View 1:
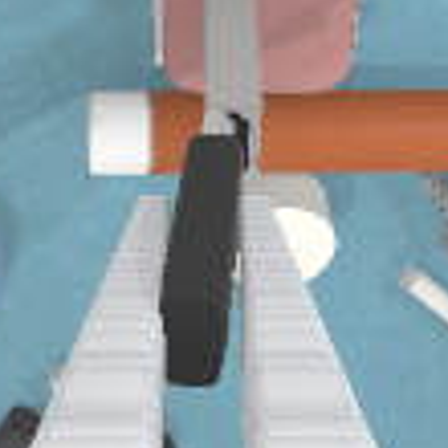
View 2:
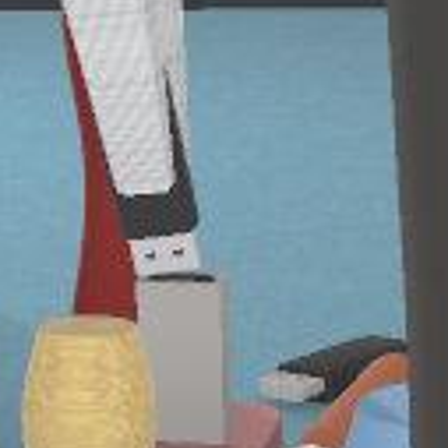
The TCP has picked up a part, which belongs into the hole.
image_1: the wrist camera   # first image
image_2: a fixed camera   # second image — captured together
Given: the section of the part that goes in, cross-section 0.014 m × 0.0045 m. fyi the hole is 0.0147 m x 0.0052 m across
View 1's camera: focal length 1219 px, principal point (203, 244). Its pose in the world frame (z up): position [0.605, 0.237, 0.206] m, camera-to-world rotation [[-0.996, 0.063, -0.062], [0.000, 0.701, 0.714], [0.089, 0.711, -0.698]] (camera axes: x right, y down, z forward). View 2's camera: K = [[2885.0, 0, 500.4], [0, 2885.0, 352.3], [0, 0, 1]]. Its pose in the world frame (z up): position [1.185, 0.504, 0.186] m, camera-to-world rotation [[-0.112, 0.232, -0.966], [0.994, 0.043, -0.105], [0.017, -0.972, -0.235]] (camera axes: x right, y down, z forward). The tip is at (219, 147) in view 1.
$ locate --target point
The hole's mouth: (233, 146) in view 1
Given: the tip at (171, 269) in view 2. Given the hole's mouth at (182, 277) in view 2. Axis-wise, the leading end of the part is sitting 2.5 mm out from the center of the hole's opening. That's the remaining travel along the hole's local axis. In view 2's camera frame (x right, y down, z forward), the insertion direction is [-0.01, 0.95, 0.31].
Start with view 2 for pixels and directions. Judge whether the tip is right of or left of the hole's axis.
left
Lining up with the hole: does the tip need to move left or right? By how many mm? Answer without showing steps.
right, 2.4 mm
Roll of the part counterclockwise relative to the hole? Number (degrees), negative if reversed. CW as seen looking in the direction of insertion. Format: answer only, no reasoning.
0
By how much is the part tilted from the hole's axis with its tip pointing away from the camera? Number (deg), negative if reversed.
3
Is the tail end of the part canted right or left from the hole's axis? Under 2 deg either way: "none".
left
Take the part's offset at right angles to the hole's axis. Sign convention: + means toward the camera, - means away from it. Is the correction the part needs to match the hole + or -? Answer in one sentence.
The correction is -.
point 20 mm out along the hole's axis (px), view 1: (236, 232)
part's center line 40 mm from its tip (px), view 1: (196, 299)
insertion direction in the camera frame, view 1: [-0.01, -0.71, 0.70]
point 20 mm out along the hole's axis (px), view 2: (180, 187)
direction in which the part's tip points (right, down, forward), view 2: [0.17, 0.91, 0.38]
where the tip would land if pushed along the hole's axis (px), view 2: (171, 280)
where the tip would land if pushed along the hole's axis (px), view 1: (218, 137)
